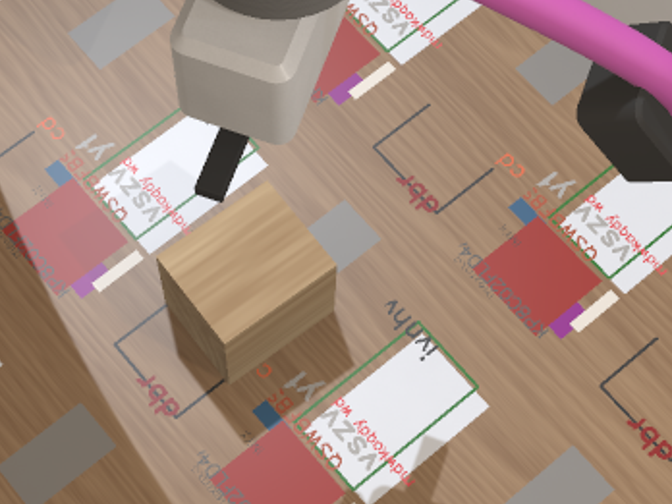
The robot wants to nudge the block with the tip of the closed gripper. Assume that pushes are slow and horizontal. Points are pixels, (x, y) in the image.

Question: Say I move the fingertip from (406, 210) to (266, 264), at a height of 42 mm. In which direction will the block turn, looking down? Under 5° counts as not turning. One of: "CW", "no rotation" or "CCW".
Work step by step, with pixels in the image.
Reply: In the image, it goes mostly left.
The center of mass is at (248, 284). Projected to the push's height, it's at (247, 272).
The push's line passes through the center of mass.
Pushing left, through the center of mass, slides it with almost no turn.
Answer: no rotation
